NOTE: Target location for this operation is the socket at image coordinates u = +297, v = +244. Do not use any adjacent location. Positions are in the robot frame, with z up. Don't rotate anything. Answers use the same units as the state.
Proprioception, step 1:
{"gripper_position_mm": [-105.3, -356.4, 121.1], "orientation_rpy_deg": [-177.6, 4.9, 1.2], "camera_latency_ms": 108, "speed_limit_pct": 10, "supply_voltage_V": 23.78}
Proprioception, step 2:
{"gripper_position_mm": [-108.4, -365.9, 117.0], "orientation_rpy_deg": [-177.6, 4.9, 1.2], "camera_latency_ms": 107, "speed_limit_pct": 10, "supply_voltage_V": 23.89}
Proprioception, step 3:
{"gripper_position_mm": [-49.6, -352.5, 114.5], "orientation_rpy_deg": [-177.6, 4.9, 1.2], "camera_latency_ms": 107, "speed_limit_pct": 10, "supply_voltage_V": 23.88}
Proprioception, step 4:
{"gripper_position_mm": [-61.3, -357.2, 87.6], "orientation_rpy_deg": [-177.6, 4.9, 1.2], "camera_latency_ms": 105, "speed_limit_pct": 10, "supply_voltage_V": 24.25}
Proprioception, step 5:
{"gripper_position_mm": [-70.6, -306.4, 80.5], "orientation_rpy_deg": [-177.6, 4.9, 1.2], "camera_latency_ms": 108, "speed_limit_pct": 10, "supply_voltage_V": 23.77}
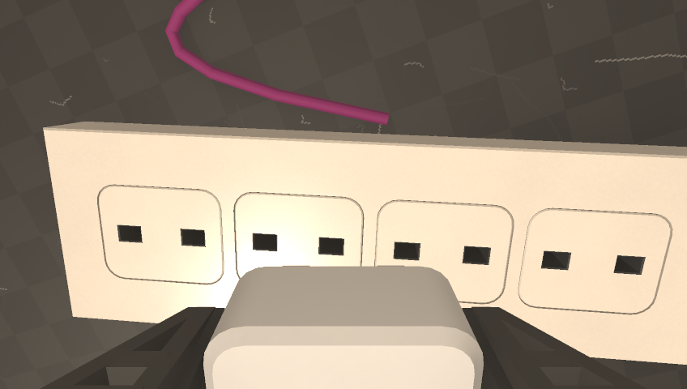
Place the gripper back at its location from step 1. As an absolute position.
[-105.3, -356.4, 121.1]

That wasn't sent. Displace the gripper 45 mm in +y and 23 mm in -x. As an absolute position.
[-93.6, -261.4, 80.5]
